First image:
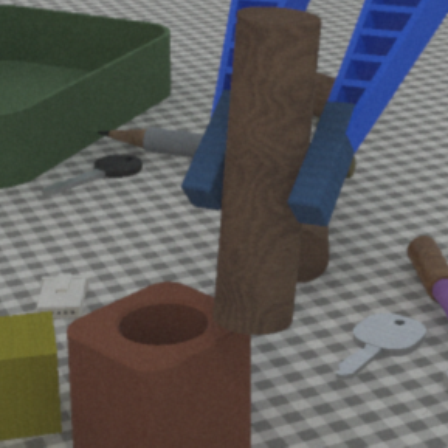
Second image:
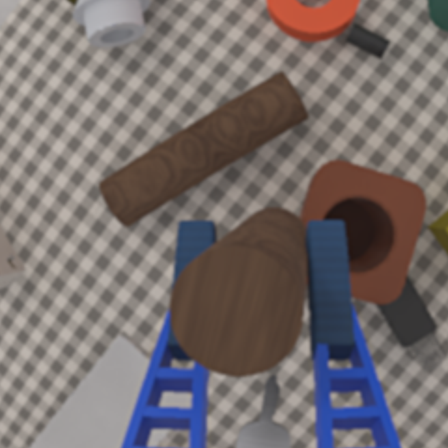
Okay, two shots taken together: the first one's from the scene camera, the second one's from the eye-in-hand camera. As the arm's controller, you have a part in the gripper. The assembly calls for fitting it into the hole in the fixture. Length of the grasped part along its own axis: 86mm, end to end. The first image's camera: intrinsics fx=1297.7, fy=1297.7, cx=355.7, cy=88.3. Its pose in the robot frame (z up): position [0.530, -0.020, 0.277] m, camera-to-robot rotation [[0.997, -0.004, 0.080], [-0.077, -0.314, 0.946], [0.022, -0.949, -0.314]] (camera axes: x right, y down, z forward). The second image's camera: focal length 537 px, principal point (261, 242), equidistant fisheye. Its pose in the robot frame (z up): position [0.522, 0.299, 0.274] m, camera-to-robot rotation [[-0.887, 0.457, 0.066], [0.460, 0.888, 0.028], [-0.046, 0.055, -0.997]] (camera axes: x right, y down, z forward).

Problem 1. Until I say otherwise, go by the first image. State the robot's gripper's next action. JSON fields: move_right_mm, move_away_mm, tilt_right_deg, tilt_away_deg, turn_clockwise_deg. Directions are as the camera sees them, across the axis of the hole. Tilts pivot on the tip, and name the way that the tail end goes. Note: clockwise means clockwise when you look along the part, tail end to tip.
{"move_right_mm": -25.1, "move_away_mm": 12.2, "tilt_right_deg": -5, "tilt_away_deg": -3, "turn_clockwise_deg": 0}
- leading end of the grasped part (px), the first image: (253, 317)
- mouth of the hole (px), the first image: (163, 321)
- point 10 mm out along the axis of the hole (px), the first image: (162, 289)
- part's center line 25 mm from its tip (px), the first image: (260, 233)
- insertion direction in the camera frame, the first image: [-0.02, 0.95, 0.31]
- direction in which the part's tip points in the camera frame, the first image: [-0.10, 0.96, 0.26]
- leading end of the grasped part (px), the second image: (273, 241)
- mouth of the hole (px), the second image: (357, 235)
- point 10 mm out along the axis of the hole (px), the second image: (361, 236)
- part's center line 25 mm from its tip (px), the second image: (267, 254)
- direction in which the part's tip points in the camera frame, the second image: [0.10, -0.14, 0.99]
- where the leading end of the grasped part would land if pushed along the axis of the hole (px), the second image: (274, 240)
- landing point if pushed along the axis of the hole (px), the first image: (253, 338)
